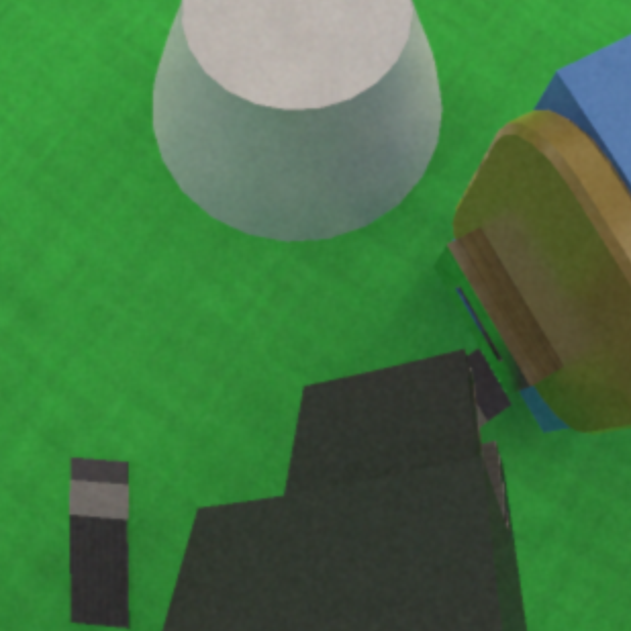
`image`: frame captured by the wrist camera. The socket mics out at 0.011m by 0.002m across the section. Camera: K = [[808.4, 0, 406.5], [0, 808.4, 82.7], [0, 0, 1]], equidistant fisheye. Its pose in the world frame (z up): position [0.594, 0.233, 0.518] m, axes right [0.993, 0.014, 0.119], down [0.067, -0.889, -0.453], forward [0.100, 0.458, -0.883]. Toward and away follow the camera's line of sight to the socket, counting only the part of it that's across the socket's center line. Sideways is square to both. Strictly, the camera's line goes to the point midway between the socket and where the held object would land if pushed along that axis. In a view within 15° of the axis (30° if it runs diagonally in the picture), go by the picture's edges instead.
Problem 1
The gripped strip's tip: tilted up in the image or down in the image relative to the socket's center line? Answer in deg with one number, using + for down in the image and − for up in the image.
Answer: -6

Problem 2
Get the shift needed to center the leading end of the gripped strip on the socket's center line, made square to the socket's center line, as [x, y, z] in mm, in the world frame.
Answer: [-3.6, 6.2, 2.3]

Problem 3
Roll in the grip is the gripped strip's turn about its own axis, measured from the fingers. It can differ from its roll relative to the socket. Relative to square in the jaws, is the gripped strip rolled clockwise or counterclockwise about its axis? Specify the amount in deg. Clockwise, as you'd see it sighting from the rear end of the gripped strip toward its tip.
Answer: Counterclockwise, 5°

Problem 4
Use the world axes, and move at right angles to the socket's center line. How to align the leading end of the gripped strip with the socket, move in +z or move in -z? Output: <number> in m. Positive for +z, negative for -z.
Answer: 0.002

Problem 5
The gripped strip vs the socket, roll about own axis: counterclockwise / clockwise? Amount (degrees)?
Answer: Clockwise, 33°

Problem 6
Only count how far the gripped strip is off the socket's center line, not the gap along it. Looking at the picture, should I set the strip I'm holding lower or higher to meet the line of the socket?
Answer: higher

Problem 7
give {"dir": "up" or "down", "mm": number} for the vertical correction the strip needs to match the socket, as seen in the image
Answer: {"dir": "up", "mm": 7}

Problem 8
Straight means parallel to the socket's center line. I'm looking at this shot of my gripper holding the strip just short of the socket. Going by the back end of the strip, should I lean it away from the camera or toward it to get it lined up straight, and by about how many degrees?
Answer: Toward the camera, 5°

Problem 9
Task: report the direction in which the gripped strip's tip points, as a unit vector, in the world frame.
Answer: [0.81, 0.58, 0.09]

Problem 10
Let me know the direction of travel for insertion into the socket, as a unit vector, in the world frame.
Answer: [0.87, 0.50, 0.00]
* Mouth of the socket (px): [478, 323]
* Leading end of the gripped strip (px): [495, 376]
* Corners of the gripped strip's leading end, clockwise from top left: [477, 347], [481, 350], [512, 404], [508, 401]
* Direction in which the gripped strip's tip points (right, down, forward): [0.82, -0.50, 0.27]
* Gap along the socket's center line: 0.001 m
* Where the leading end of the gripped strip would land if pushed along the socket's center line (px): [502, 372]
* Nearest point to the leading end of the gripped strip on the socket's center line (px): [471, 327]
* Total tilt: 7°
